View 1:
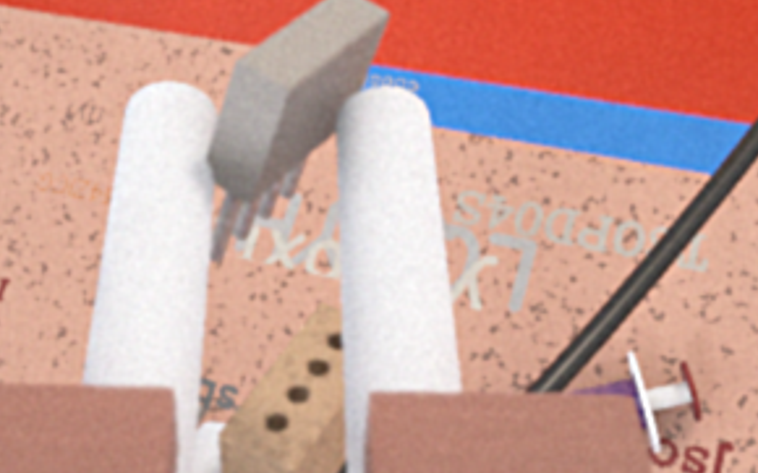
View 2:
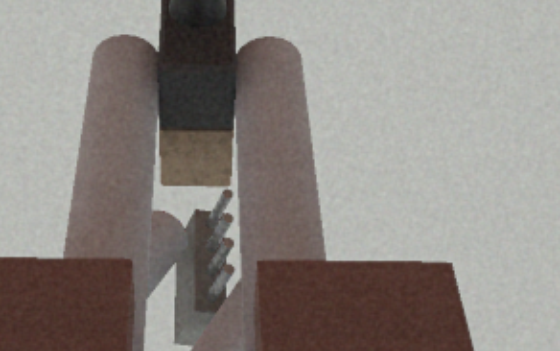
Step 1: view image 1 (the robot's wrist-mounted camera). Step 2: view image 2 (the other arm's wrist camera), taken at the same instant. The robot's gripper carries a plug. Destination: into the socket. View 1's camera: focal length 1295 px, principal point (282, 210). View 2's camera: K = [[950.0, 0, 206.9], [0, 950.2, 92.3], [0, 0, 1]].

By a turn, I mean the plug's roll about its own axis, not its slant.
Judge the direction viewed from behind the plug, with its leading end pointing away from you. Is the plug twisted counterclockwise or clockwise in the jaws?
Clockwise

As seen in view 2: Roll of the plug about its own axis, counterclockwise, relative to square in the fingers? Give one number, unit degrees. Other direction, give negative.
31
